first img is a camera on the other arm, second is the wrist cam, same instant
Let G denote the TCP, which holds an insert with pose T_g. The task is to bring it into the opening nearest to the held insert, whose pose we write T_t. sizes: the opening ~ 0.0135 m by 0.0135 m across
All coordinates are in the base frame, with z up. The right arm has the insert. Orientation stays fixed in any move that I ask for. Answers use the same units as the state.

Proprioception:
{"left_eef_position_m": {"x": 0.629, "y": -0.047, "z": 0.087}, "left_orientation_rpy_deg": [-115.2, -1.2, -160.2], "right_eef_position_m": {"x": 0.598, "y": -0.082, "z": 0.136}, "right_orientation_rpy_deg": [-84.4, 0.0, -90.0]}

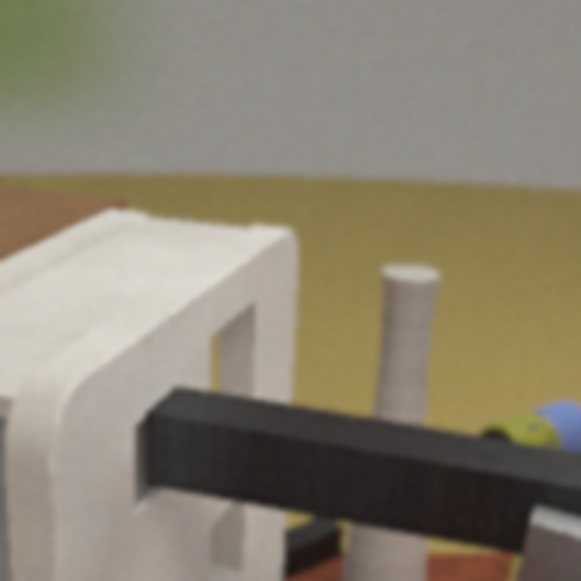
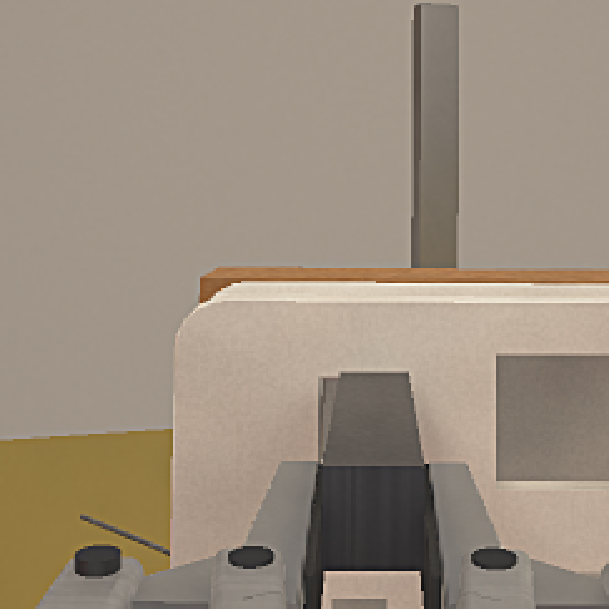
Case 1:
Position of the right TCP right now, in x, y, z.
{"x": 0.598, "y": -0.082, "z": 0.136}
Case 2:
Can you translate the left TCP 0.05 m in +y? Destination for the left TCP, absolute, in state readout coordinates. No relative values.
{"x": 0.629, "y": 0.003, "z": 0.087}
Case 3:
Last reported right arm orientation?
[-84.4, 0.0, -90.0]
